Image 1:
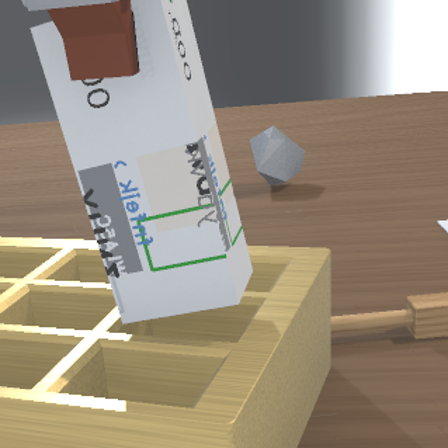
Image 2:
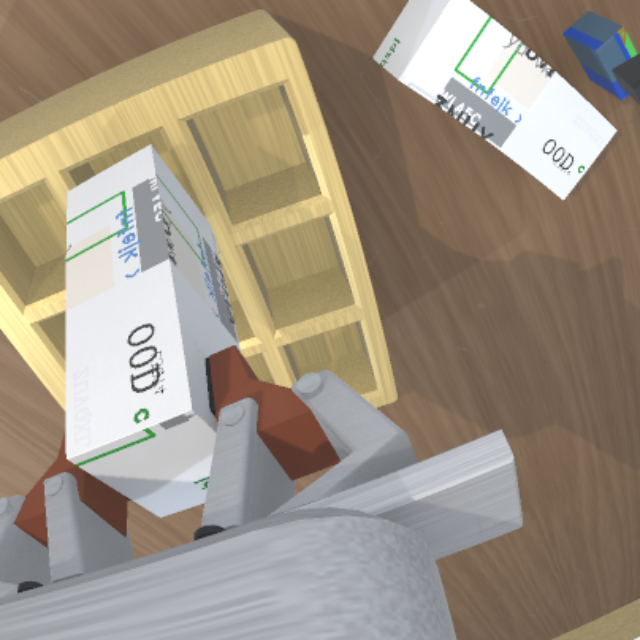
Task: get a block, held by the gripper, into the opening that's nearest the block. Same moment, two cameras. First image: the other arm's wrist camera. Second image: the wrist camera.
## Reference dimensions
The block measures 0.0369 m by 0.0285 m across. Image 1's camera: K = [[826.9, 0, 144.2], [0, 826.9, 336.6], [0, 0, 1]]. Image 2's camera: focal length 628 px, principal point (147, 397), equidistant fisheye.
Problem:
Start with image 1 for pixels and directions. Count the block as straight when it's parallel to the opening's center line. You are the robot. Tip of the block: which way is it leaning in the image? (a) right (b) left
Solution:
a

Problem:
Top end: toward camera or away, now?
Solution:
away

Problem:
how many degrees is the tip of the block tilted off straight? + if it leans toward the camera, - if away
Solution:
+4°

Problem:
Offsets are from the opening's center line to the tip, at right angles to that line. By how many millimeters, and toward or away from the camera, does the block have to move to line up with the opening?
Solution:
2.1 mm away from the camera.

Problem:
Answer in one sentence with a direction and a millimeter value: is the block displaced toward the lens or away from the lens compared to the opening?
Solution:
It is displaced 2.1 mm toward the lens.

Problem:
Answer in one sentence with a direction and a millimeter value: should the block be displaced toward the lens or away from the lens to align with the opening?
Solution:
It should be displaced 2.1 mm away from the lens.

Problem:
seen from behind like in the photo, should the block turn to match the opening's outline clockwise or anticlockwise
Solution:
clockwise

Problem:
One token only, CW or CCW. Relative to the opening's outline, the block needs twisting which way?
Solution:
CW

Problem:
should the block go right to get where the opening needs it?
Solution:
no
